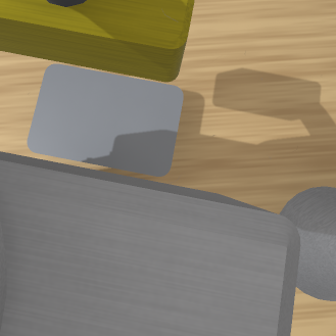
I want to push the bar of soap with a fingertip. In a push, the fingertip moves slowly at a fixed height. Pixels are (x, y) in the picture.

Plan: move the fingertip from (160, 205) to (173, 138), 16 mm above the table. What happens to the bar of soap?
It slides, and turns counterclockwise by about 30° (seen from above).
